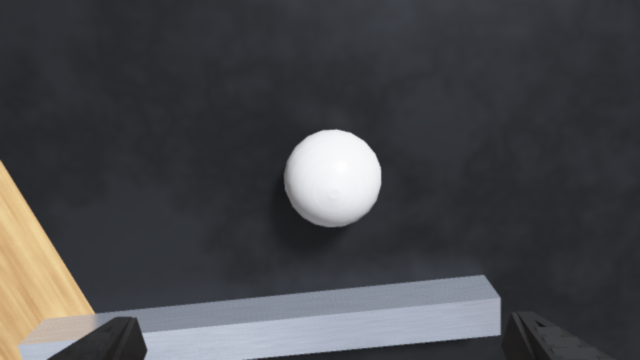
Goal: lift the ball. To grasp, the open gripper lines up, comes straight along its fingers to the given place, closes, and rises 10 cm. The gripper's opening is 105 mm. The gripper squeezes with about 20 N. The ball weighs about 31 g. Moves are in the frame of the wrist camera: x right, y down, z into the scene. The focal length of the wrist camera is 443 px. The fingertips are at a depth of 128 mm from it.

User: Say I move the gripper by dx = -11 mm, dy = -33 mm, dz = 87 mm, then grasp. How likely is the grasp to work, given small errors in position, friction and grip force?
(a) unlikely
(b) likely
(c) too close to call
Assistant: c

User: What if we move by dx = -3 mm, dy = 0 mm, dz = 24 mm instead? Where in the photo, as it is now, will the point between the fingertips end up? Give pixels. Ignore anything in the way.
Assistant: (314, 307)

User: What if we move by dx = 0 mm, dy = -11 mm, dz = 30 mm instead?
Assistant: (323, 271)
